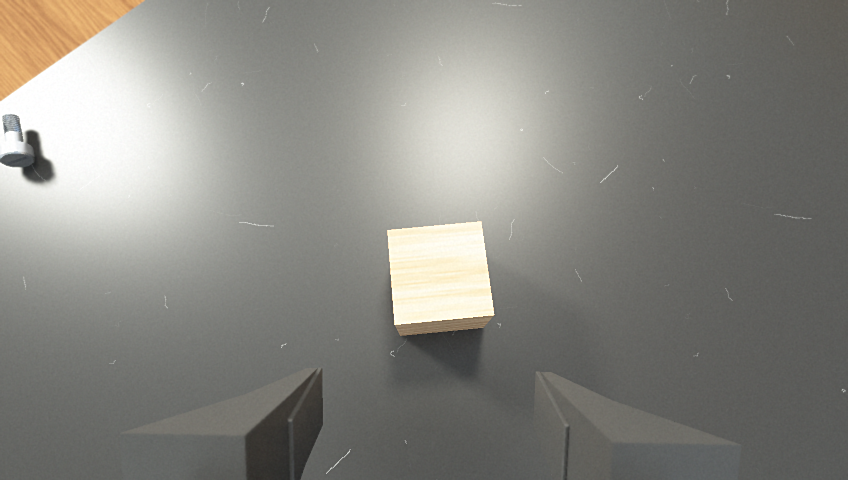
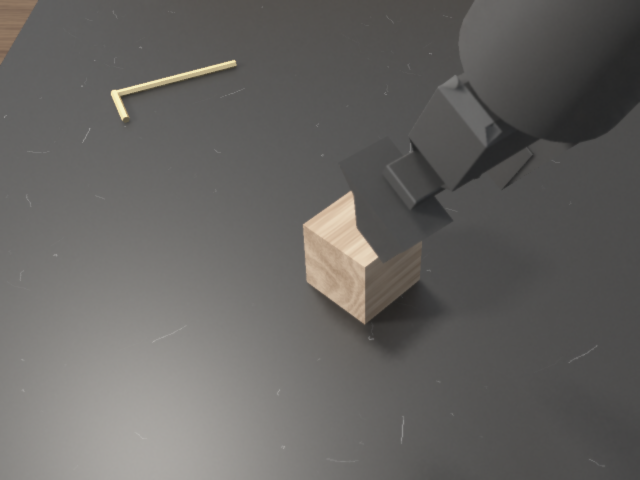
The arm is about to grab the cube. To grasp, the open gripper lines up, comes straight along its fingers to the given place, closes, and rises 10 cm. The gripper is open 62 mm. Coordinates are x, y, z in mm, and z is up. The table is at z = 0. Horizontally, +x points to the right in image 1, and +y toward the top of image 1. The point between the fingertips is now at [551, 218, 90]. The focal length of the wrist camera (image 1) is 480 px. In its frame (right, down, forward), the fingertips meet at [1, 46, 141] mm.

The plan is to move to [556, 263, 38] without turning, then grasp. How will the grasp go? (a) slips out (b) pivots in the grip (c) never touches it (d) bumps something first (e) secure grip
e

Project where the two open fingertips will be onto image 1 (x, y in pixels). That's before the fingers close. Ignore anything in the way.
[366, 285] and [513, 287]

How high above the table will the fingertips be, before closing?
38 mm

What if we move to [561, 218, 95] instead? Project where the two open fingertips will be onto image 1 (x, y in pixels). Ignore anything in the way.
[354, 396] and [573, 400]

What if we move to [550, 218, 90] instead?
[320, 396] and [531, 399]

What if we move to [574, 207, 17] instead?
[409, 422] and [554, 425]

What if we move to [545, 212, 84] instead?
[304, 419] and [510, 422]

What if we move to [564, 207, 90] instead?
[364, 437] and [581, 441]

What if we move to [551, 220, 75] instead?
[333, 391] and [524, 395]

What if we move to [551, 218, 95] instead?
[319, 396] and [537, 400]
